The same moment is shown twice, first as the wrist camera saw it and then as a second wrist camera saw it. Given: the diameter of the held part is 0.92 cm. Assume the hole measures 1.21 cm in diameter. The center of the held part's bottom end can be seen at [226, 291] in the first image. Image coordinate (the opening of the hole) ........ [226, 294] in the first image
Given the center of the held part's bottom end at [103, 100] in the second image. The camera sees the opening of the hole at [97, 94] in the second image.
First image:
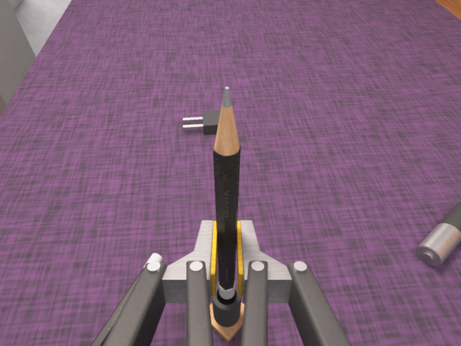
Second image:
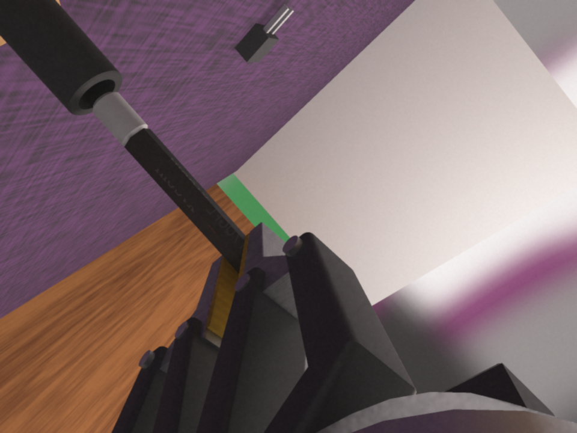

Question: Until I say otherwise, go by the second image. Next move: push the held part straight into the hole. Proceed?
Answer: Yes. It's lined up and straight, so guide it straight in.
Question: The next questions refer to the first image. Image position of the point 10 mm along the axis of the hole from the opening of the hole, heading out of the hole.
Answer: [226, 287]
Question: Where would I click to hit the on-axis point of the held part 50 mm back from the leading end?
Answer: [227, 250]
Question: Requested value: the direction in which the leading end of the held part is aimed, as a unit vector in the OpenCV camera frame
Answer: [0.00, 0.66, 0.75]
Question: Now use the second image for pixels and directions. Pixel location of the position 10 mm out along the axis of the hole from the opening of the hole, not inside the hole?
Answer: [121, 121]
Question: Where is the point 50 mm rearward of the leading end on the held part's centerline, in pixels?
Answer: [221, 231]
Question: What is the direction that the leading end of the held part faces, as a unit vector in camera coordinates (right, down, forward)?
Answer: [-0.66, -0.75, -0.08]
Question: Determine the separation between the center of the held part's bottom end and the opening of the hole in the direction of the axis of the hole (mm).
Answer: 2.1 mm
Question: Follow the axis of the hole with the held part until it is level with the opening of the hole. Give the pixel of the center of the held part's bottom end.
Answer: [98, 95]
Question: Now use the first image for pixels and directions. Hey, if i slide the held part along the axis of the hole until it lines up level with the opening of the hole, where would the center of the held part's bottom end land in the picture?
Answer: [226, 293]
